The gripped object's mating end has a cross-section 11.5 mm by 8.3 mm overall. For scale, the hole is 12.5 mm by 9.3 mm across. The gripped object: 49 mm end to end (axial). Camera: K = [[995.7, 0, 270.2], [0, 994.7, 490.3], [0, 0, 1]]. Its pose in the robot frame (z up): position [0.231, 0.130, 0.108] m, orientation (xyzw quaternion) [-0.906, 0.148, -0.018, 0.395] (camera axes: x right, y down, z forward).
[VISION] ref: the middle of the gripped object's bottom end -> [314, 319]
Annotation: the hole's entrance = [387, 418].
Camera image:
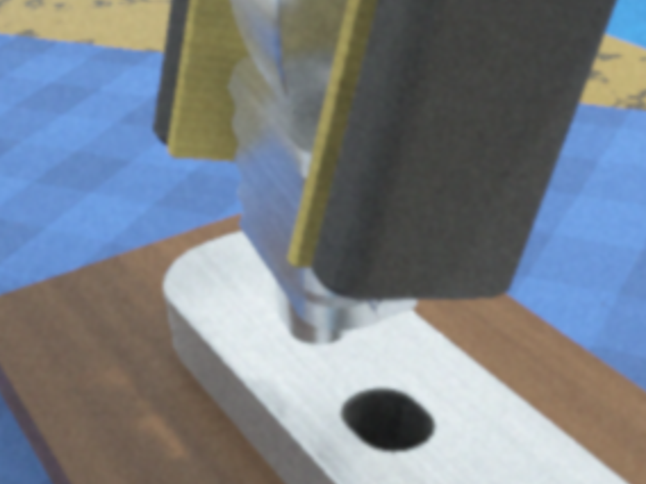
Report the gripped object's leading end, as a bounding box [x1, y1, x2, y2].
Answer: [278, 294, 350, 345]

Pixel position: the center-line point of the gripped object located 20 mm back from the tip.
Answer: [311, 170]

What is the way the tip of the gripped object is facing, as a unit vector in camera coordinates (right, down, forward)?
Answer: [0.05, 0.70, 0.71]

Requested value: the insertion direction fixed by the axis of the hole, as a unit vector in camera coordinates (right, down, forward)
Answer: [0.08, 0.72, 0.69]

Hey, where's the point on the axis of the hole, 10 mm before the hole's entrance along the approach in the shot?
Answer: [387, 354]

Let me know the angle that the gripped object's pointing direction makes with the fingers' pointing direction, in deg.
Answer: 19

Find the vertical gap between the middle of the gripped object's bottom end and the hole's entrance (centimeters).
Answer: 1.12

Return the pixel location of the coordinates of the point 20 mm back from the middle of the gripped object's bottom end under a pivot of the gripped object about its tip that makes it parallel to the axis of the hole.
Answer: [304, 168]

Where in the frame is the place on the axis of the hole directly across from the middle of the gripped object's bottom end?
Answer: [387, 346]

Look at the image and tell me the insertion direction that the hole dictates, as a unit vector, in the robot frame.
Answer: [0.00, 0.00, -1.00]

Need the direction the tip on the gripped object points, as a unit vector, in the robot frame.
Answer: [-0.03, 0.04, -1.00]

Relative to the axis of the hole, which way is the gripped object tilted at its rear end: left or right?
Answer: Right

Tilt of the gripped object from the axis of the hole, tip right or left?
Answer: Left

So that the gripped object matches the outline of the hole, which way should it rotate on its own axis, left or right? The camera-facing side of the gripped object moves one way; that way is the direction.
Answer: Right

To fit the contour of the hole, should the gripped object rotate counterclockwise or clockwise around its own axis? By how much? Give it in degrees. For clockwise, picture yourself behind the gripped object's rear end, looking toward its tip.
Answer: 8° counterclockwise

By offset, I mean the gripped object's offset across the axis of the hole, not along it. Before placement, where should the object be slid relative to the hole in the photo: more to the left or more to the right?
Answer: It should be slid more to the right.

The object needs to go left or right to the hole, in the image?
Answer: Right

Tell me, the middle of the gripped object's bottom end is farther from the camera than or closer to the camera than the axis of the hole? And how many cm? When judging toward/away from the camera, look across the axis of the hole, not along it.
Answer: 0.66 cm farther

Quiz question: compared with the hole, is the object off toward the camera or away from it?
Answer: Away from it

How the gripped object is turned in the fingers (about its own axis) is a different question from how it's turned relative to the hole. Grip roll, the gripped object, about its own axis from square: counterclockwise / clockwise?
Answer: Clockwise

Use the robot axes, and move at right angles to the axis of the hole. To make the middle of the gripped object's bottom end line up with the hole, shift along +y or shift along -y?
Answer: -y

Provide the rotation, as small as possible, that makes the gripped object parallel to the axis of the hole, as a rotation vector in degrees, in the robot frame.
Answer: [-2, -2, 0]

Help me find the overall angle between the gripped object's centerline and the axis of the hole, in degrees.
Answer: 3
